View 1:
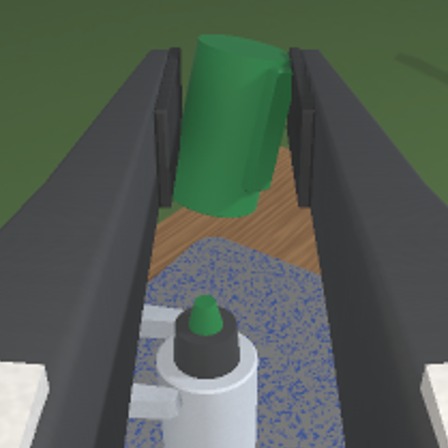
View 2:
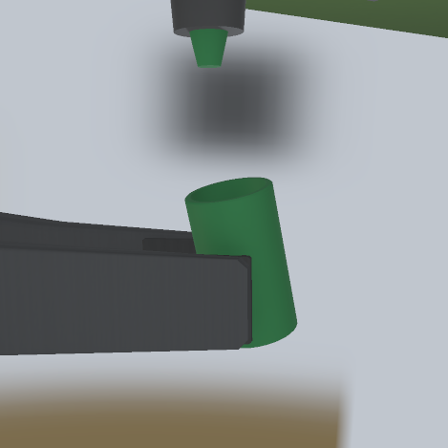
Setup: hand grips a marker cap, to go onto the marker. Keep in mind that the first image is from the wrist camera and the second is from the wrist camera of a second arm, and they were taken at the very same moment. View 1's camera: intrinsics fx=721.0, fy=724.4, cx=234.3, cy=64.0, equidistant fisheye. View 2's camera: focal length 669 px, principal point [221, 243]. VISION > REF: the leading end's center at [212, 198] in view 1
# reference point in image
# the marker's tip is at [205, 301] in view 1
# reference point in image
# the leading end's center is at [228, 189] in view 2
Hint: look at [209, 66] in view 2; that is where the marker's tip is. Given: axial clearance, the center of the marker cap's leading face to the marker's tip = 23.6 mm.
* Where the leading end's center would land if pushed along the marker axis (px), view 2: [226, 67]
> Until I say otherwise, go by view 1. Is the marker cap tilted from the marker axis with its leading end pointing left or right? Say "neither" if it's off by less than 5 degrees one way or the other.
Left
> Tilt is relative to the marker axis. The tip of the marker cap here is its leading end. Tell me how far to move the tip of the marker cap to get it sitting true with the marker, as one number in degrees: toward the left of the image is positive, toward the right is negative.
-12.3°
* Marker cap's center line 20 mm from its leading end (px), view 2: [246, 282]
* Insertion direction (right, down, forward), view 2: [-0.01, -0.99, -0.14]
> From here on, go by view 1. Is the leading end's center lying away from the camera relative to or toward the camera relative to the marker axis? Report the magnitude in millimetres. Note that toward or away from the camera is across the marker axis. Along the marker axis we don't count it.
2.9 mm away
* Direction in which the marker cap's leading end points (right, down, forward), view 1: [-0.21, 0.96, 0.21]
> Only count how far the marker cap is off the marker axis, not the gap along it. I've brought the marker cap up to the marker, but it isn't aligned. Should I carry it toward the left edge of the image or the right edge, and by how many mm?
The left edge, 1.9 mm
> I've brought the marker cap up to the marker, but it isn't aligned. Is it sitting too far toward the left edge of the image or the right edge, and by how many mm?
The right edge, 1.9 mm
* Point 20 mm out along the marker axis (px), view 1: [203, 221]
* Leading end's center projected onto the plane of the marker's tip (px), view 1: [214, 292]
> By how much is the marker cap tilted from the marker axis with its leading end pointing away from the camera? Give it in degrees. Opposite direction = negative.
-7.5
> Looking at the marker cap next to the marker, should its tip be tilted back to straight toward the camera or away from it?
Its tip should be tilted back away from the camera.
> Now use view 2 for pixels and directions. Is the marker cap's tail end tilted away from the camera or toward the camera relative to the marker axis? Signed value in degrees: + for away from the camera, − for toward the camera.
9.9
